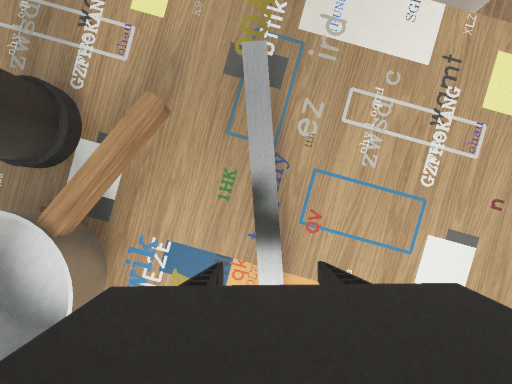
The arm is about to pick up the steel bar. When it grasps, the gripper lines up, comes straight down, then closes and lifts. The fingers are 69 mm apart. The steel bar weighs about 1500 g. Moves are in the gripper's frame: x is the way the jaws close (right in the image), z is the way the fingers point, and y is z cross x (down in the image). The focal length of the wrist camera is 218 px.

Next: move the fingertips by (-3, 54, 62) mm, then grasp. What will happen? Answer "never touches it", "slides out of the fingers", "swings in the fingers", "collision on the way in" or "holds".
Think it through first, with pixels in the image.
Open fingertips: (229, 301) and (297, 301)
Their height above the table: 12 mm
Way in: clear.
The fingers overlap it by 20 mm from their tips.
Width at the pads: 23 mm
Once gripped, the pads press on it head-on.
Weight: about 1500 g
Center of mass: (263, 181), 124 mm horizontally from the middle of where it's gripped
That's more twist than the pads can resist.
Answer: swings in the fingers
